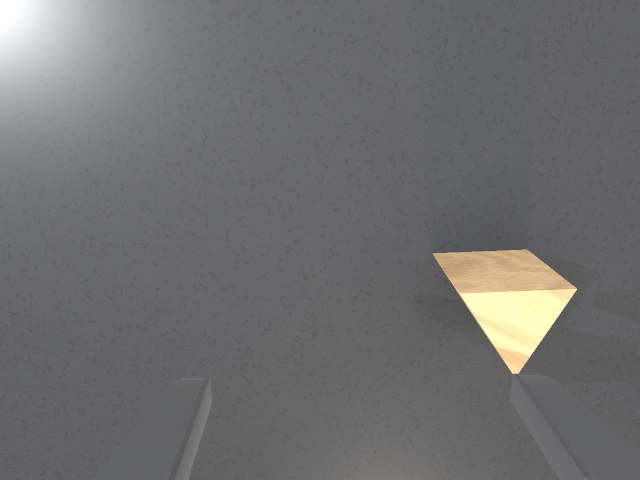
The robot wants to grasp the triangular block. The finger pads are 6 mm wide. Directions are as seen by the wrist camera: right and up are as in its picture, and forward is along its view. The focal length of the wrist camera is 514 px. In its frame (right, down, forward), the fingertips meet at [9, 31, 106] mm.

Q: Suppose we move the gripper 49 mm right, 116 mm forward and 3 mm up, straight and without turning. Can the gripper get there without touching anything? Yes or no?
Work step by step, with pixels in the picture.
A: Path of the gripper's tip: [361, 387] to [454, 304]
Height above the table: 92 mm to -19 mm
After 61 mm, a finger hits the triangular block at [520, 340].
Answer: No

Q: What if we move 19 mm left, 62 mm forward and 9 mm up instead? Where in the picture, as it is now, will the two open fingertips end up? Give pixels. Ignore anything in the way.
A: [194, 305] and [384, 303]

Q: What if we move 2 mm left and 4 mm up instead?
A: [200, 369] and [500, 367]

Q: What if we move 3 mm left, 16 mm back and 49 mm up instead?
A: [174, 134] and [526, 133]

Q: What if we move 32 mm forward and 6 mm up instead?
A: [236, 333] and [467, 332]

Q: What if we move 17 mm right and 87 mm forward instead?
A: [306, 321] and [471, 320]

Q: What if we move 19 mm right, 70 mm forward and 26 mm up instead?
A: [309, 254] and [489, 253]

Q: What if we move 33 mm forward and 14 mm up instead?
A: [237, 302] and [465, 301]

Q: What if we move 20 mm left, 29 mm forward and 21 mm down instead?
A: [157, 435] and [393, 433]
